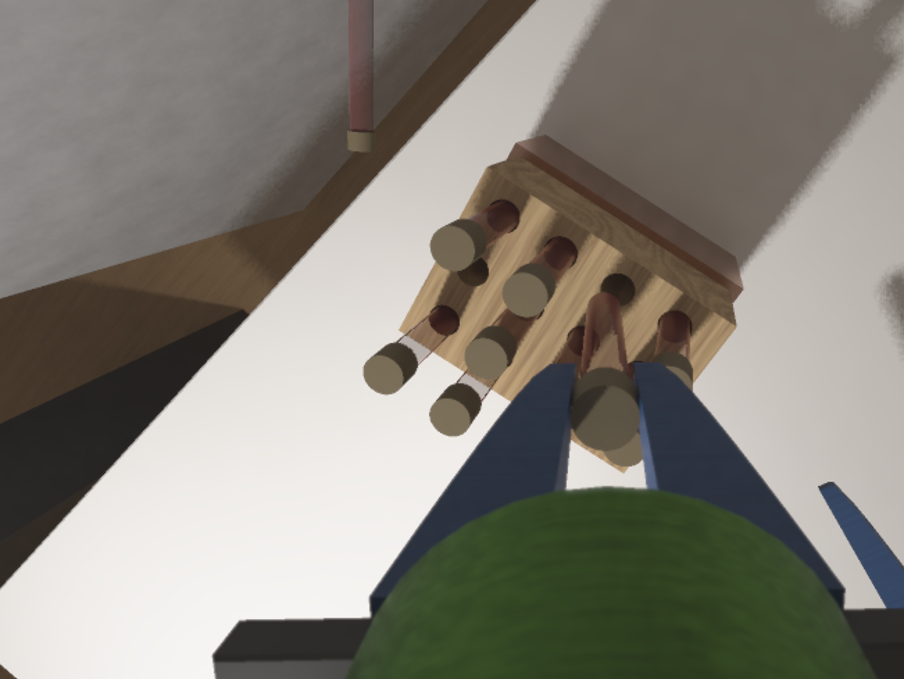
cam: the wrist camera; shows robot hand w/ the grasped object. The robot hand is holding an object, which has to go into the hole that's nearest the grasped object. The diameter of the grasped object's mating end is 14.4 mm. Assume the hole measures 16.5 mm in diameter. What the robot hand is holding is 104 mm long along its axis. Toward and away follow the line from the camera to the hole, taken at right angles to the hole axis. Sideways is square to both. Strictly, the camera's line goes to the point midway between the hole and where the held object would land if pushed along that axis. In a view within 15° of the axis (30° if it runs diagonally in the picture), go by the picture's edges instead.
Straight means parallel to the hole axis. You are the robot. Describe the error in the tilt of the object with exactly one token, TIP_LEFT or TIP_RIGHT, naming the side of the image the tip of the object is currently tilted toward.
TIP_LEFT
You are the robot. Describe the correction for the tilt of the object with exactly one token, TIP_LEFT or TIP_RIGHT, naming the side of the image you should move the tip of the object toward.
TIP_RIGHT
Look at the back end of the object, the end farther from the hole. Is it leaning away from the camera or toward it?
Toward it
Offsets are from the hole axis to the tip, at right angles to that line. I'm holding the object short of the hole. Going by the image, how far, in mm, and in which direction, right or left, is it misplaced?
2.6 mm, left
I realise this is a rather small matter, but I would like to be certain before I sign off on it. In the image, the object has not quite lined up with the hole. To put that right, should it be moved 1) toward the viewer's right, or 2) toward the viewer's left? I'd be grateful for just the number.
1
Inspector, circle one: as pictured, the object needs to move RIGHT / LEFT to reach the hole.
Right
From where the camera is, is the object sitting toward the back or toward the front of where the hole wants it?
back
